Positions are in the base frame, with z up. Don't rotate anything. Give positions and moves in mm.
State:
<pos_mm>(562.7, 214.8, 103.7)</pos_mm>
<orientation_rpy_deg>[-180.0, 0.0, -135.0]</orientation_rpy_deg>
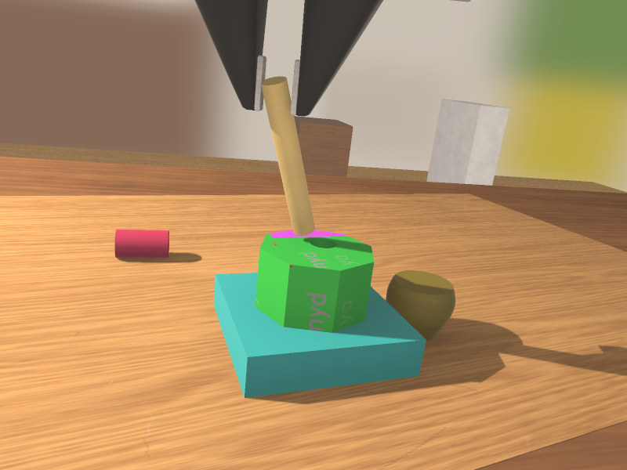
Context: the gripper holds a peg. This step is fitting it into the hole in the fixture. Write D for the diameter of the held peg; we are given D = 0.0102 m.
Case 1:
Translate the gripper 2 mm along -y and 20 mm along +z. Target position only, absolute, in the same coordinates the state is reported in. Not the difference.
(562.7, 212.8, 123.7)
